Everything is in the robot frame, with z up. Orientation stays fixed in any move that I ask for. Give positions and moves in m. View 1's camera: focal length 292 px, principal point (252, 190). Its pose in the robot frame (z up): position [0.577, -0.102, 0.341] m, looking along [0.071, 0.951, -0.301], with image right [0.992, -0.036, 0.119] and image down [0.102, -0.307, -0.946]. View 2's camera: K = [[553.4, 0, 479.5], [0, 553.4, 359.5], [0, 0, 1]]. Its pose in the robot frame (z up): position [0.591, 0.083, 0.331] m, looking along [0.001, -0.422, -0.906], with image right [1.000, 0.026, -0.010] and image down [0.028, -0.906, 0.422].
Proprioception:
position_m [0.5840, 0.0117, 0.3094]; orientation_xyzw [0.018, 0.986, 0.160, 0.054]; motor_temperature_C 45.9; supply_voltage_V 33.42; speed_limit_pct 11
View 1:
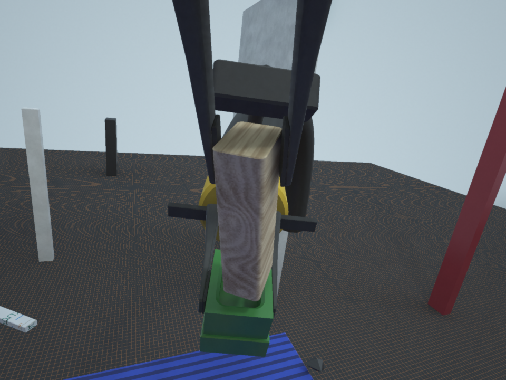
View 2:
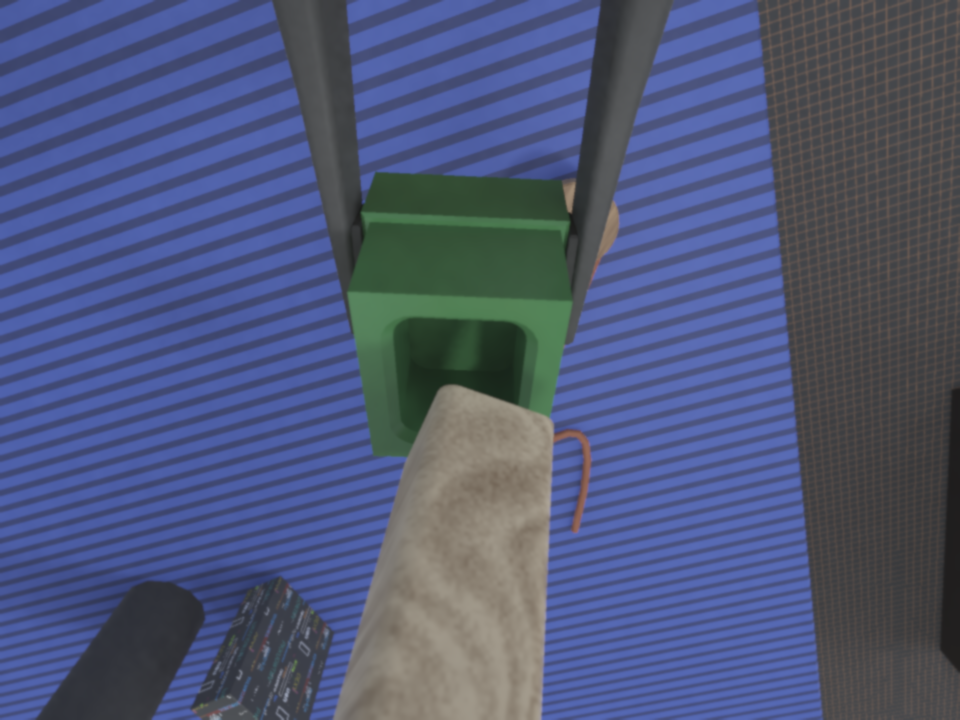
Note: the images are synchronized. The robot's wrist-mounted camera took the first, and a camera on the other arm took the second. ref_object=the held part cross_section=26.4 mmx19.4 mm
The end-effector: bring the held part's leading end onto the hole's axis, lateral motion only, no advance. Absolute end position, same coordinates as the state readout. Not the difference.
[0.5809, 0.0154, 0.3107]
